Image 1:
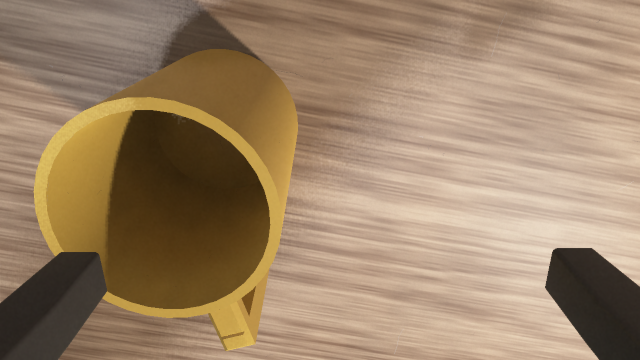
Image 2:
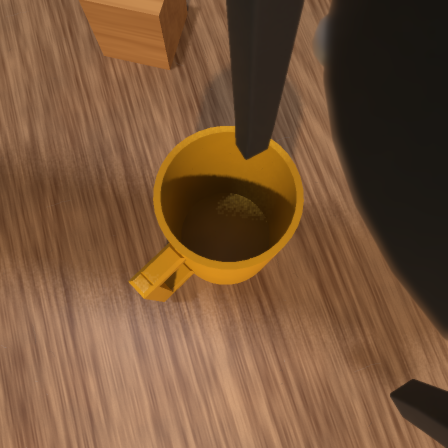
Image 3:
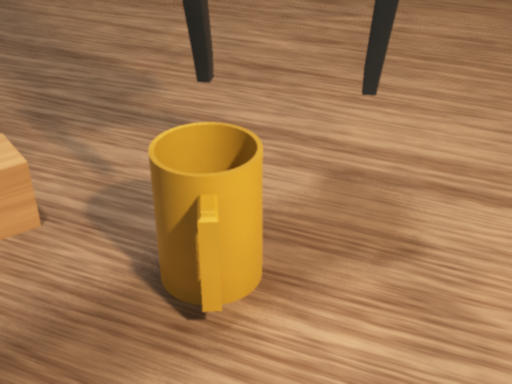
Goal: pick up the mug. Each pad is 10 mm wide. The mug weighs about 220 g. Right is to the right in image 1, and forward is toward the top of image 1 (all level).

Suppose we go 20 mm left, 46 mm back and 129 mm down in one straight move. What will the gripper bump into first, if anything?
The mug
